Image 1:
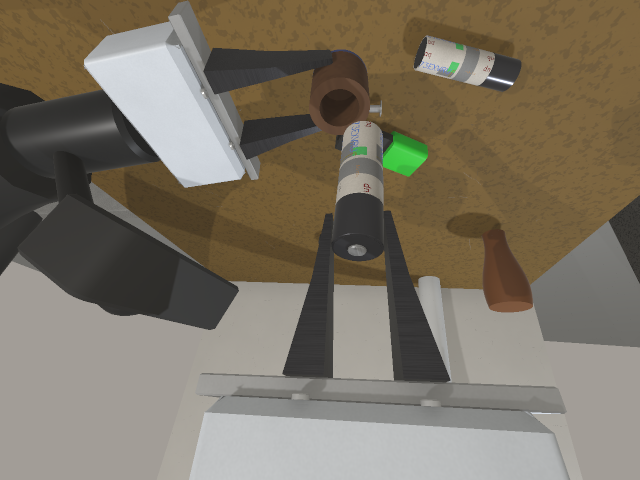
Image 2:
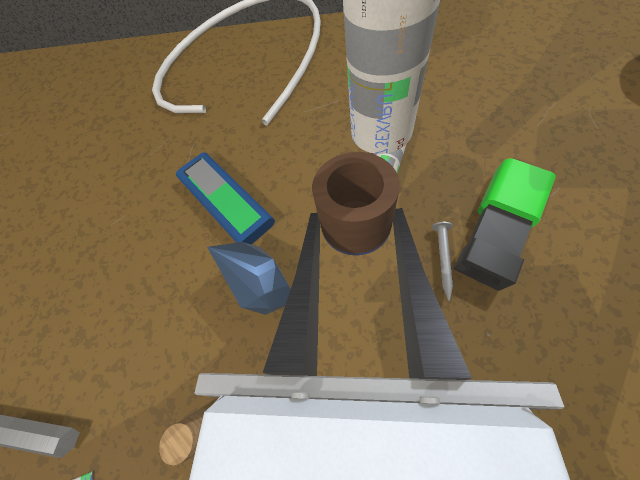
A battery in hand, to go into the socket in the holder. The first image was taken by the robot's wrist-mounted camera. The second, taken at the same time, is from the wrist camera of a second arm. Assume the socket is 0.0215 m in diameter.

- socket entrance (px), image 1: (339,108)
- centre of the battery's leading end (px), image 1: (362,138)
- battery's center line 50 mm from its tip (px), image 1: (359,210)
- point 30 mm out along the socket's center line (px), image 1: (338,145)
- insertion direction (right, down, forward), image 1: [0.05, -0.84, 0.53]
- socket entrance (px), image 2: (354,184)
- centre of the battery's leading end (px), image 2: (381,130)
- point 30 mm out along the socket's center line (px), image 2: (353,116)
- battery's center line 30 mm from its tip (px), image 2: (387,39)
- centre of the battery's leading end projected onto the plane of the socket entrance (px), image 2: (379,158)
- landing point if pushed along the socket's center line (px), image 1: (361,122)

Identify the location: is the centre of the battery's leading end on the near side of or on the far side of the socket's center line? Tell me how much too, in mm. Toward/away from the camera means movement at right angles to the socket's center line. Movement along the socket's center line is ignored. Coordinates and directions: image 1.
far side, 9.2 mm

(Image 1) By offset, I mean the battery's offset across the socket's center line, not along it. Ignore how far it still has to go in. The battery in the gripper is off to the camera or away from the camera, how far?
Away from the camera, 9.2 mm.

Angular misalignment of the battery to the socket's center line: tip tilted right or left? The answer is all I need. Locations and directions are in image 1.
right

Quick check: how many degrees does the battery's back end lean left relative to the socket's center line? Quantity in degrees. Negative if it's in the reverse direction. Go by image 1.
4

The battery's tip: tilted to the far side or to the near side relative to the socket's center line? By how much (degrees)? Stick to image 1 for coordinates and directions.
far side, 1°
